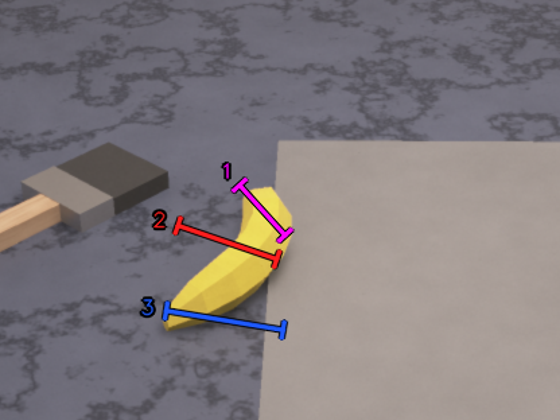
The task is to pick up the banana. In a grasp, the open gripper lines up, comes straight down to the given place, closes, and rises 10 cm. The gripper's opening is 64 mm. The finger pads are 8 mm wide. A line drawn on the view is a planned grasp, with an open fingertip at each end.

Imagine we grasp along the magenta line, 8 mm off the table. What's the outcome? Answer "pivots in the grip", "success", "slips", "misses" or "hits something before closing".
hits something before closing
